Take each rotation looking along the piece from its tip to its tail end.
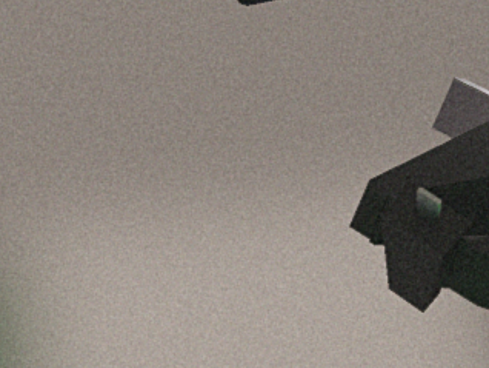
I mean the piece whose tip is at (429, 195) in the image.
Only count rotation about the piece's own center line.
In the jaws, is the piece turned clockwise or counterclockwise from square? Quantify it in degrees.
counterclockwise, 4°
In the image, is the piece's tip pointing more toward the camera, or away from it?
toward
